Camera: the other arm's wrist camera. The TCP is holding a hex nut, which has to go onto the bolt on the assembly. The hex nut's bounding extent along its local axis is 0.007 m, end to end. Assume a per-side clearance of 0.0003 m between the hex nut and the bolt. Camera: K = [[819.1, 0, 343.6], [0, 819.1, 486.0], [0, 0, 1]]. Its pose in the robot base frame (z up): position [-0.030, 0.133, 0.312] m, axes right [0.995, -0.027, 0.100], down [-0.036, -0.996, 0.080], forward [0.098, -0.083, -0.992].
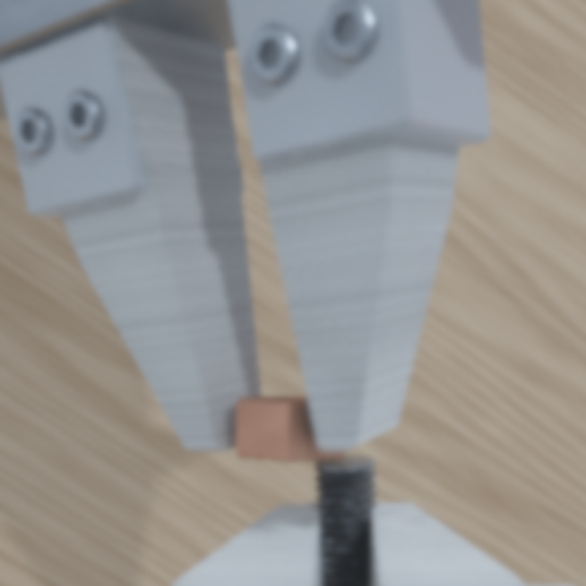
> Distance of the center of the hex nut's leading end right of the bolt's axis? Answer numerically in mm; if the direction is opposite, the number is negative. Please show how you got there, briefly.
Leading end at (292, 454), bolt at (345, 460)
Gap along the axis ≈ 1.2 mm
Pushed straight on, it lands at (292, 464)
Its miss has a component of 52.5 px left
Scale that way ≈ 8.07 px/mm
Offset = 52.5 / 8.07 = 6.5 mm
Final answer: -6.5

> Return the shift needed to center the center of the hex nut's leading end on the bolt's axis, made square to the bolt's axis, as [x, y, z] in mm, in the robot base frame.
[6.6, 0.2, -1.2]

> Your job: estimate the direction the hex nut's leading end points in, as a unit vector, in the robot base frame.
[-0.04, -1.00, -0.08]

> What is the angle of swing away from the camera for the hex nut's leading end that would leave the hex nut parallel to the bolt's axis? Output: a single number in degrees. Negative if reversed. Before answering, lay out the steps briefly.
If it were straight, the hex nut would be seen about 79° from end-on
It's seen about 83° from end-on
Its back end leans 83 - 79 = 4° farther from the camera, so its leading end points closer to the camera
Final answer: 4

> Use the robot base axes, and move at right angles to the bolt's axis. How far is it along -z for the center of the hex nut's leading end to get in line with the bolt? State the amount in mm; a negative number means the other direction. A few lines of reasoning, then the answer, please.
Move right ≈ 6.5 mm, along [1.00, -0.01, 0.07]
Move farther from the camera ≈ 1.7 mm, along [0.07, 0.15, -0.99]
z: 6.5 × 0.07 + 1.7 × -0.99 = -1.2 mm
Final answer: 1.2
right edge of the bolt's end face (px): (375, 459)
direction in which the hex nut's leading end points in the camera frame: [-0.02, 0.99, 0.15]
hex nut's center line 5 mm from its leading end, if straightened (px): (291, 414)
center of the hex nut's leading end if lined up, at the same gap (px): (345, 451)
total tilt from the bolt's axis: 5 deg
